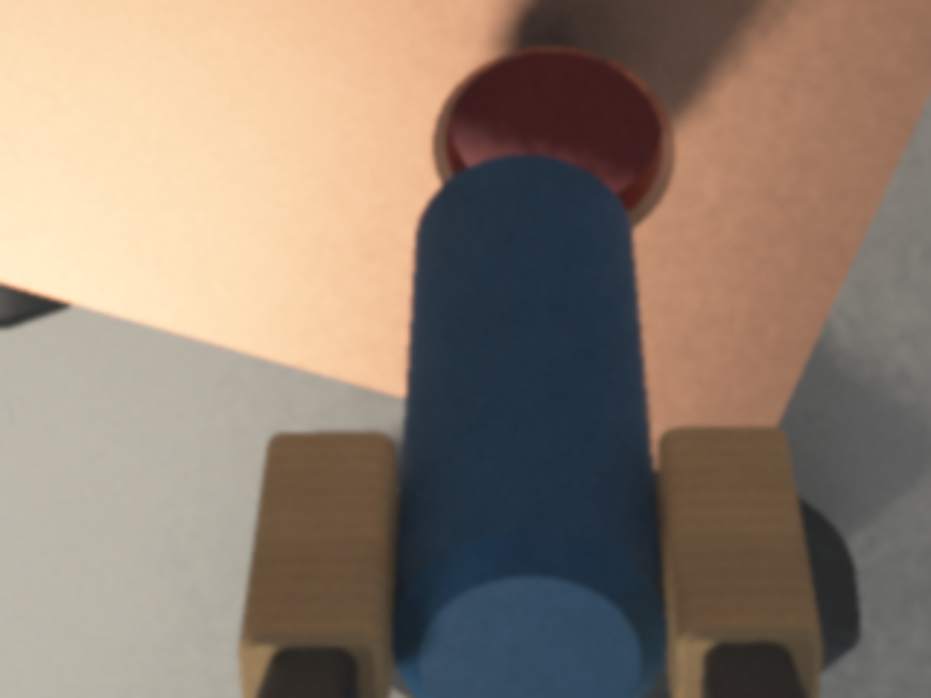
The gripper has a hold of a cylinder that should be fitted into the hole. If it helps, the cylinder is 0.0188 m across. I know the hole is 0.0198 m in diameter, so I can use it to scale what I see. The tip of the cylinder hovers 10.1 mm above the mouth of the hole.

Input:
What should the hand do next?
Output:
Swing the cylinder's rear end 3° left, pivoting on its tip. Move the cylinder 2 mm right and 2 mm closer to the camera. Then slide it straight in.
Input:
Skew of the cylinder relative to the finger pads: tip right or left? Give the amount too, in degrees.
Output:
0°
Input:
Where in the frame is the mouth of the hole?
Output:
(553, 151)
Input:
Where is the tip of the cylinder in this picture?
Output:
(523, 233)
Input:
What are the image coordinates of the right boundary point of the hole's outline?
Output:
(663, 160)
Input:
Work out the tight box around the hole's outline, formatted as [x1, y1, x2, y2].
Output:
[444, 57, 663, 242]
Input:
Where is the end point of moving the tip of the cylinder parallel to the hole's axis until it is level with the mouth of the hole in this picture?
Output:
(529, 164)
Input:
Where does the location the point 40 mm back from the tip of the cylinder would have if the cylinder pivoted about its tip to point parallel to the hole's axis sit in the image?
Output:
(493, 582)
